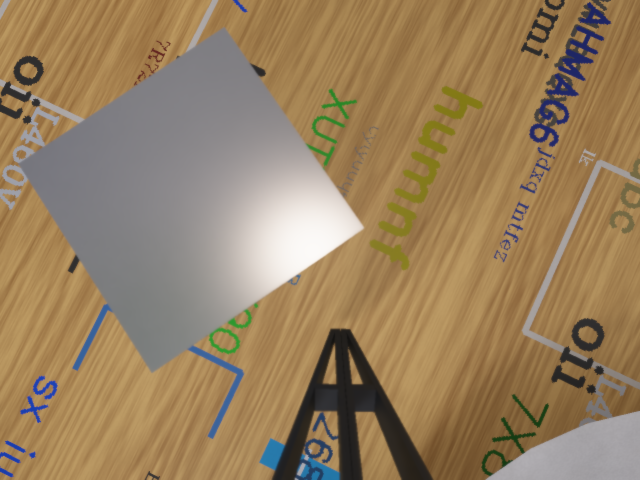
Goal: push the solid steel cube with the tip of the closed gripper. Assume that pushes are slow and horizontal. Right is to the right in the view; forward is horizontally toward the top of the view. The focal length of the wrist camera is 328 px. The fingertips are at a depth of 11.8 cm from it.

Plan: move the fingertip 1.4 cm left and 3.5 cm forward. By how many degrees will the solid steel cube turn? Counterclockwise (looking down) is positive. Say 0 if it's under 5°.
13
